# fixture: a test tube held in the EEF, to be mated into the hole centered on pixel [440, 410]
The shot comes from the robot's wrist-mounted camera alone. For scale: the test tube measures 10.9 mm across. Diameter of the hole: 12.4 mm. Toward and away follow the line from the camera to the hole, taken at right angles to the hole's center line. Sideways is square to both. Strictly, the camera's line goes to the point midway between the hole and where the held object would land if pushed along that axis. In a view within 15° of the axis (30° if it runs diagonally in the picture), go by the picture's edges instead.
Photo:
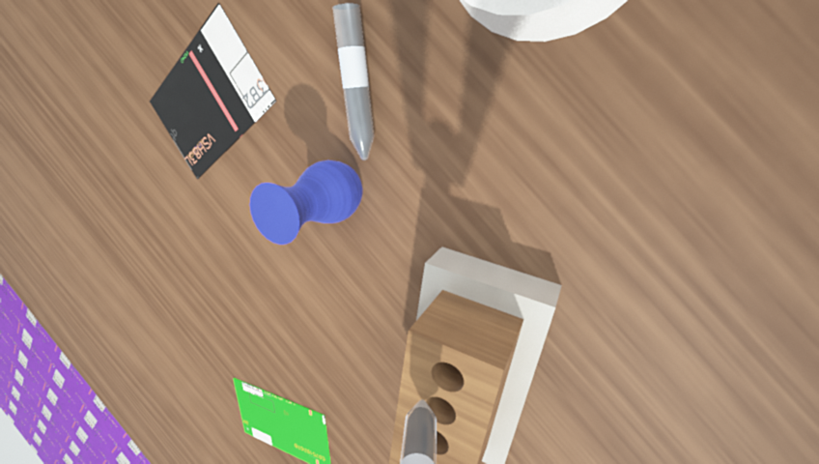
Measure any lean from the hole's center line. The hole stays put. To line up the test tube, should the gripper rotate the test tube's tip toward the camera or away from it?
Rotate the tip 16° toward the camera.
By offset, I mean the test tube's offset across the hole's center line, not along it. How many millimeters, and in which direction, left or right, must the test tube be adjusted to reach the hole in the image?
7.1 mm, right
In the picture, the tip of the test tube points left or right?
left
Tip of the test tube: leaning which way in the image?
Left
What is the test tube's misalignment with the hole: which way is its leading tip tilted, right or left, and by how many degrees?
Left, 17 degrees
